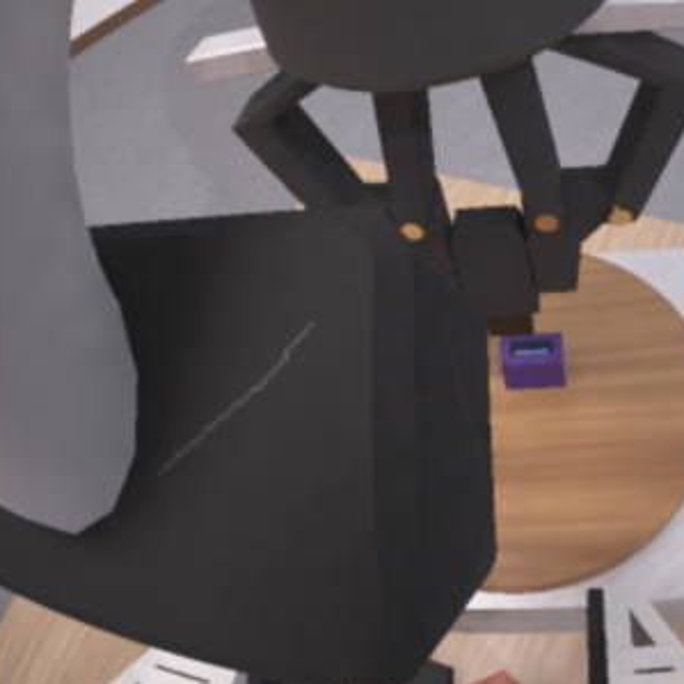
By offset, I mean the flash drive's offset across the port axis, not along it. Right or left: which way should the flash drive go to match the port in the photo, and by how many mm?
Right, 4 mm
